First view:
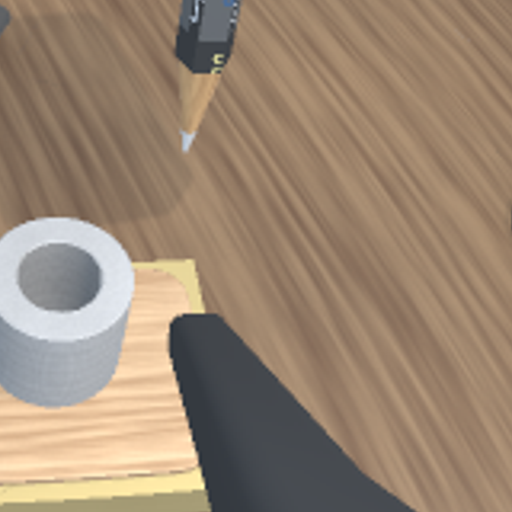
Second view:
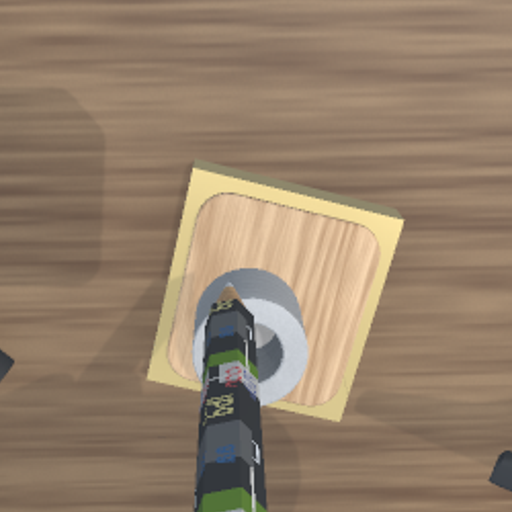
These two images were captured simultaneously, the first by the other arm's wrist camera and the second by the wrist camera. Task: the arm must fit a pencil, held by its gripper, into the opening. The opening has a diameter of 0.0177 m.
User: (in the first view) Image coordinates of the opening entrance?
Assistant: (59, 275)
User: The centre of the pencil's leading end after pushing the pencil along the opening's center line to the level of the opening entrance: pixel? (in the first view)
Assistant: (168, 225)
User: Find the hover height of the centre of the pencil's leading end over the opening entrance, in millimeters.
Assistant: 24
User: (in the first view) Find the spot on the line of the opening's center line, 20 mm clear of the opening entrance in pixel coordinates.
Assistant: (65, 215)
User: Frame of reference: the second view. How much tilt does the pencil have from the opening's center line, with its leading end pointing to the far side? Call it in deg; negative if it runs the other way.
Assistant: -1
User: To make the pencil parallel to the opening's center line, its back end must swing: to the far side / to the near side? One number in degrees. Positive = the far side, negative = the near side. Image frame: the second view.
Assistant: -1
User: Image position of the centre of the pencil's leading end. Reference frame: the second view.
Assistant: (229, 284)
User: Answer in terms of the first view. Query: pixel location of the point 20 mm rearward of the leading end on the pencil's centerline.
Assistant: (198, 76)
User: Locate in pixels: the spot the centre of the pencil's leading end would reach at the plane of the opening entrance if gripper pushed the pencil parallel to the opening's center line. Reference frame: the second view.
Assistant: (229, 256)
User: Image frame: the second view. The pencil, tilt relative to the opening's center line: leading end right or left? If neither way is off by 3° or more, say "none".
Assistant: none
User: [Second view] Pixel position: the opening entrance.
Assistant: (250, 354)
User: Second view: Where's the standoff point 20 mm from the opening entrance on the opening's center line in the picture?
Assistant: (251, 383)
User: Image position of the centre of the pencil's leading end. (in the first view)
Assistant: (185, 149)
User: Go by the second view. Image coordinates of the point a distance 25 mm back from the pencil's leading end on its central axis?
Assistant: (229, 321)
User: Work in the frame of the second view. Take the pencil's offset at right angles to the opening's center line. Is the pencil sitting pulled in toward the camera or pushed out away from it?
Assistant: Pulled in toward the camera, 27 mm.
